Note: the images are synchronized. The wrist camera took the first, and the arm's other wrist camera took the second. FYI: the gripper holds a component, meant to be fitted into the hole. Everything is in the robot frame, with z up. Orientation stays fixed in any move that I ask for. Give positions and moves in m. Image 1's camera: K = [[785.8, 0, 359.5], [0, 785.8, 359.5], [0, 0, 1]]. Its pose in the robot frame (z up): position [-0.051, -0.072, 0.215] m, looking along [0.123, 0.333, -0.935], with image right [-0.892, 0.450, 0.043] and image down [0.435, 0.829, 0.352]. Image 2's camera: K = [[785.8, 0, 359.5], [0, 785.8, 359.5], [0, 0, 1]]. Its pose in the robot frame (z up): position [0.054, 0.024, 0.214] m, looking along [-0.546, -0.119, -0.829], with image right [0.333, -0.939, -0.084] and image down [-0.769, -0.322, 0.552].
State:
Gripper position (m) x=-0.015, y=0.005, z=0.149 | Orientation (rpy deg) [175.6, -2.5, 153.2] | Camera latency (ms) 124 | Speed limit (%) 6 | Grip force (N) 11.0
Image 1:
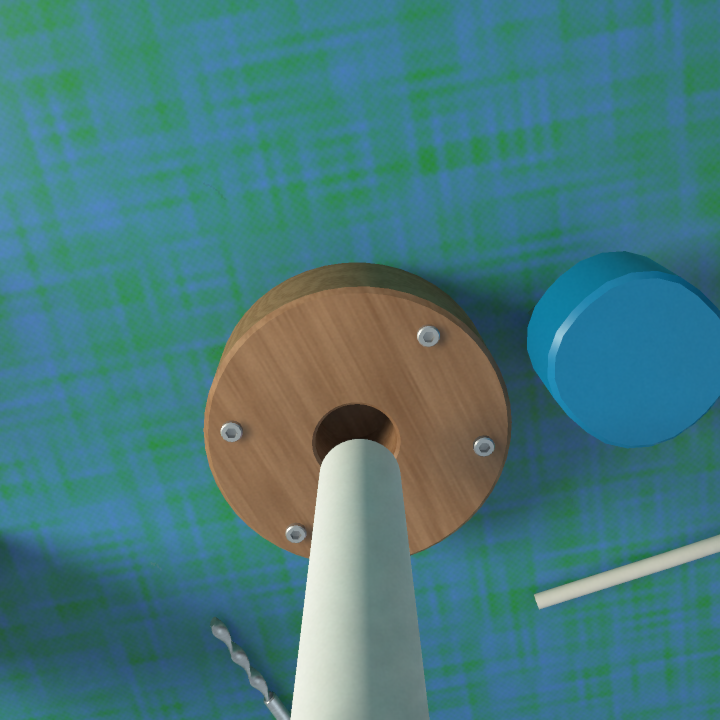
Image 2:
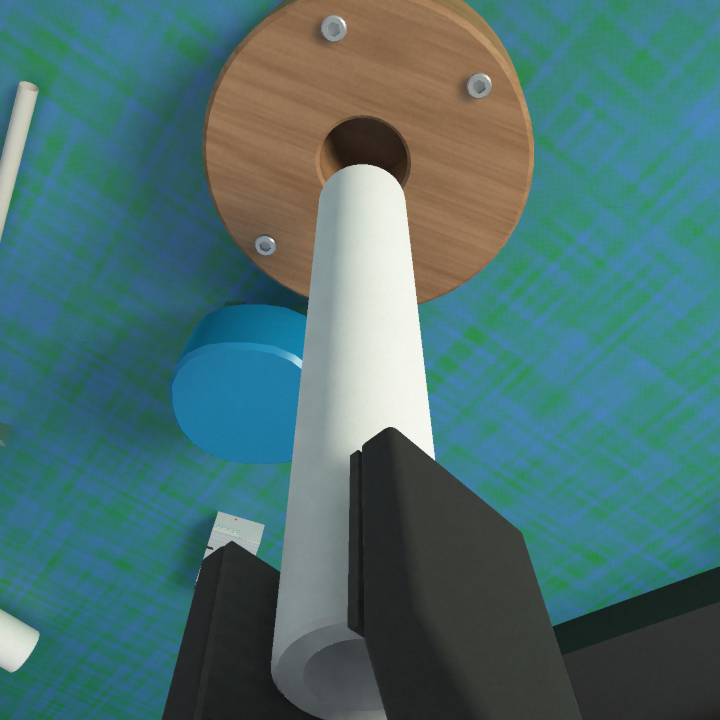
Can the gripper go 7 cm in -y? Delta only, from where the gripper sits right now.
x=0.000, y=-0.070, z=0.000
